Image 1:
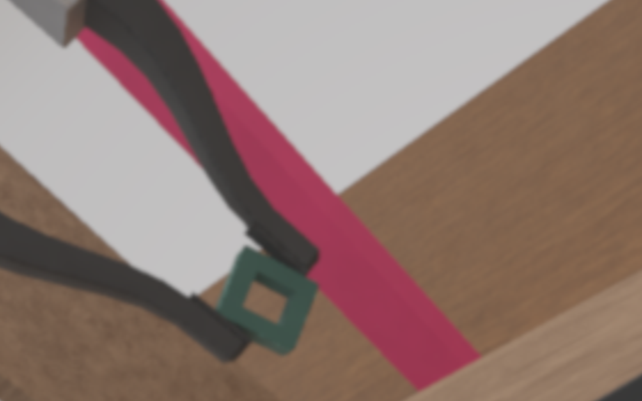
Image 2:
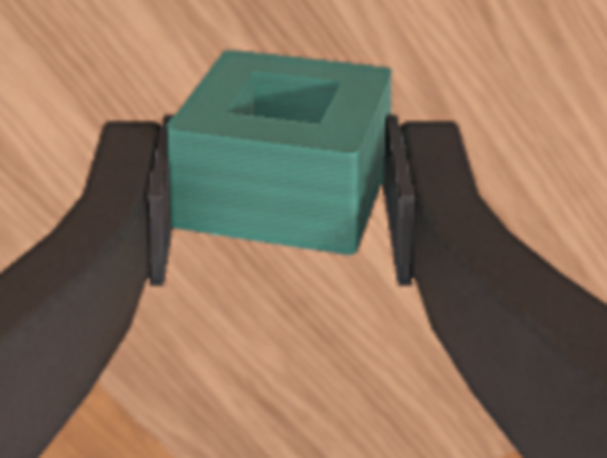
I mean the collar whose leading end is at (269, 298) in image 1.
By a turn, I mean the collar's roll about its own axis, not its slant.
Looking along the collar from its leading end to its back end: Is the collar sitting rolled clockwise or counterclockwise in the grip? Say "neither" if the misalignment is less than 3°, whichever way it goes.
counterclockwise
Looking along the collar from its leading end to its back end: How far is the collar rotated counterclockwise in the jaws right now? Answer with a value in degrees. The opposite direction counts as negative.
15.4
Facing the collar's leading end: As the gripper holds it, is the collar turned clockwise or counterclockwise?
counterclockwise
